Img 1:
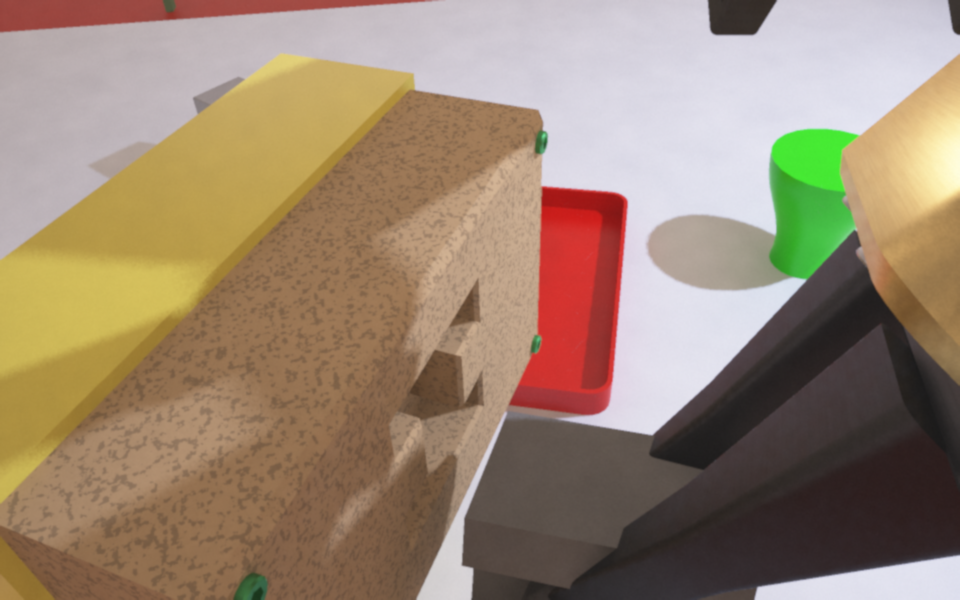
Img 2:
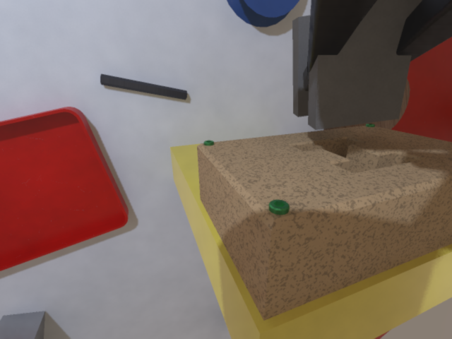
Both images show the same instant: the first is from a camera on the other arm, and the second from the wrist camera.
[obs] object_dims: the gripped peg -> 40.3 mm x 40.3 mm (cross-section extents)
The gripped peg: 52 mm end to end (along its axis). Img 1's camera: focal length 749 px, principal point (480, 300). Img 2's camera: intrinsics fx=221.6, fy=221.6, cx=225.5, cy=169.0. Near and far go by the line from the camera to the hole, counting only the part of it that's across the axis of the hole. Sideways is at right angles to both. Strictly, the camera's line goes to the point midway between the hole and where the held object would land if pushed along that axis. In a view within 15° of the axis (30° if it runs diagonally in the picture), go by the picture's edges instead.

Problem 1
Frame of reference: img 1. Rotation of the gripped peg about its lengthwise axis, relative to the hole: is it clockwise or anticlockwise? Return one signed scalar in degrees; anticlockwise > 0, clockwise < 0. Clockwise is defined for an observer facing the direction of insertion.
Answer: -20

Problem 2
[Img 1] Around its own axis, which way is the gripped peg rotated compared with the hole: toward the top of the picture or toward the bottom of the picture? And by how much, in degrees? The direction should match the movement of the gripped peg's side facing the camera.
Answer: 20 degrees up

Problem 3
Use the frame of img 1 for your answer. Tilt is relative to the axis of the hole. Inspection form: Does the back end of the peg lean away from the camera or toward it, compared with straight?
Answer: The back end leans 4° away from the camera.

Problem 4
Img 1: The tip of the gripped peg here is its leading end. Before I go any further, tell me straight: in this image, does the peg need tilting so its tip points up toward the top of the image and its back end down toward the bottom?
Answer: Yes

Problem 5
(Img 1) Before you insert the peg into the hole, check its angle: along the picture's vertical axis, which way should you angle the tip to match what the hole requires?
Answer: Up

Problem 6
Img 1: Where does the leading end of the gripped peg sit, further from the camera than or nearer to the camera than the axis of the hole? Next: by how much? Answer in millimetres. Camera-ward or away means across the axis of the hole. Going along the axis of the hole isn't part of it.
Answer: 12 mm further

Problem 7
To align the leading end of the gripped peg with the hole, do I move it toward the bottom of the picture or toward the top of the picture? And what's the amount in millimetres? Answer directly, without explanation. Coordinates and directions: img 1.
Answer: 22 mm up

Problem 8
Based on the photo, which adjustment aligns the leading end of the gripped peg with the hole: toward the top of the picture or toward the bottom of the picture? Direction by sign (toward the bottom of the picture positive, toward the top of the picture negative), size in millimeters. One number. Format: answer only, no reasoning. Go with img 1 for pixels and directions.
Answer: -22
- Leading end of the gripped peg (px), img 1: (483, 536)
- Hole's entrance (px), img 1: (444, 413)
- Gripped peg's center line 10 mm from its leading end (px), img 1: (528, 545)
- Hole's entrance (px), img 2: (349, 150)
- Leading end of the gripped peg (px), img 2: (338, 115)
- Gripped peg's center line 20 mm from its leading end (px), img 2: (341, 78)
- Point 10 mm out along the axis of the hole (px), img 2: (353, 130)
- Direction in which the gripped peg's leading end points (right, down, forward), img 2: [0.14, 0.89, 0.43]
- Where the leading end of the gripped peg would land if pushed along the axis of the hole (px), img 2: (334, 137)
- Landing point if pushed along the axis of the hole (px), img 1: (429, 517)

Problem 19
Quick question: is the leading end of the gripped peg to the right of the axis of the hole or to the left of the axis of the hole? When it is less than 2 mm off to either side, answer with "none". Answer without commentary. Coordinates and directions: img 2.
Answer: Left

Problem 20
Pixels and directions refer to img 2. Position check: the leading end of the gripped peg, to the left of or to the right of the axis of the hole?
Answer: Left
